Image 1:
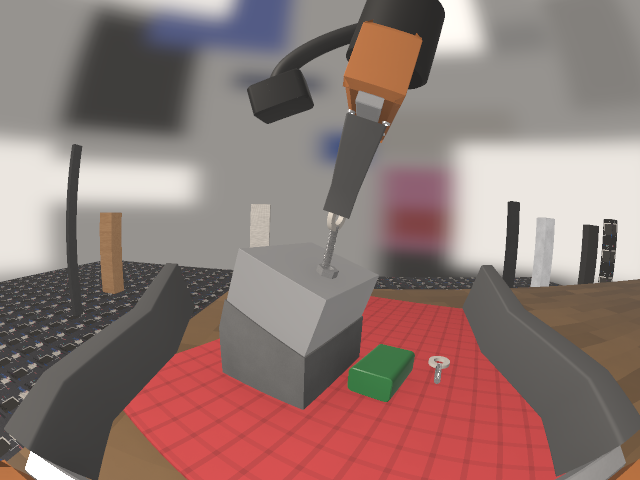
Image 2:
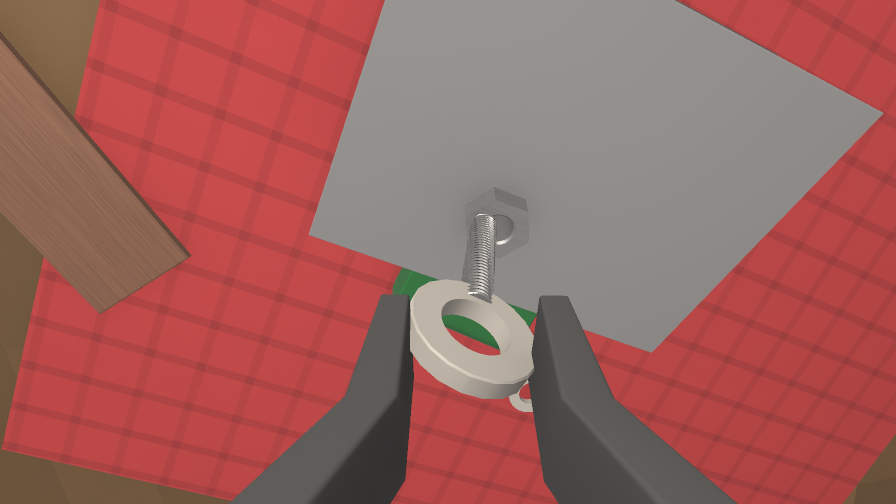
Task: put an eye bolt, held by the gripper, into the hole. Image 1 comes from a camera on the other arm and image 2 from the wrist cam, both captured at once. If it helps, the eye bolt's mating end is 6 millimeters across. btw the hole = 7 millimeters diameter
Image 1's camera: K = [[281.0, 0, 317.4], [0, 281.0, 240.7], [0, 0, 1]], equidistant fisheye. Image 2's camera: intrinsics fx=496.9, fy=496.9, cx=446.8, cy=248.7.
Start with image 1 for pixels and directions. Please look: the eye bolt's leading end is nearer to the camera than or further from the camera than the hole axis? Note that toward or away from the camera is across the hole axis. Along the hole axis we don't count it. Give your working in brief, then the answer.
Image 1: leading end at (325, 265), hole at (328, 267)
Image 2: leading end at (483, 225), hole at (497, 230)
Let g be the gap along the axis, d the offset away from image 1's camera, and s the offset to the right in image 1
s ≈ -2.5 mm
In image 1 it looks 0.7 mm out along the axis: 0.95 g + 0.3 d = 0.7
In image 2 it looks -2.8 mm across the axis (right is positive): 0.99 d - 0.16 s = -2.8
Solving: g = 1.8 mm, d = -3.2 mm
Answer: Nearer
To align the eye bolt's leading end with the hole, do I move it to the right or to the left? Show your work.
Leading end at (325, 265), hole at (328, 267)
Gap along the axis ≈ 1.8 mm
Pushed straight in, it lands at (325, 267)
Its miss has a component of 3.4 px to the left
Scale that way ≈ 1.37 px/mm
Offset = 3.4 / 1.37 = 2.5 mm
Answer: Right
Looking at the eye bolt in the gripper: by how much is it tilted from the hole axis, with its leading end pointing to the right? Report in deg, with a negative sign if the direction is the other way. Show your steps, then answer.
Leading end at (325, 265)
30 mm back along its center line: (335, 226)
If it were straight, that would be at (339, 226)
The difference has a component of 4.3 px to the left
At about 1.45 px/mm, that's 4.3 / 1.45 = 3.0 mm
Its tail end leans asin(3.0 / 30) = 6° that way, so its leading end points to the right
Answer: 6
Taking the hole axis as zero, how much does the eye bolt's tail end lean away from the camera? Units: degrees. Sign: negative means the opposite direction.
-6
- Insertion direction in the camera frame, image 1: [-0.31, 0.92, 0.23]
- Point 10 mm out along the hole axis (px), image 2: (501, 256)
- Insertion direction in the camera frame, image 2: [0.01, -0.58, 0.82]
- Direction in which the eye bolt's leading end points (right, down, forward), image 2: [0.11, -0.49, 0.86]
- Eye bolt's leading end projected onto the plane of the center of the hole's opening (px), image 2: (483, 220)
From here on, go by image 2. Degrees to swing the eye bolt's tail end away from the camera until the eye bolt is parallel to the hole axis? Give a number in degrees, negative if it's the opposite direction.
6
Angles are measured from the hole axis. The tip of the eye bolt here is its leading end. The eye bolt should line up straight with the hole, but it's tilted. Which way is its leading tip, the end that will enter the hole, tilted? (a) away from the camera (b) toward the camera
a
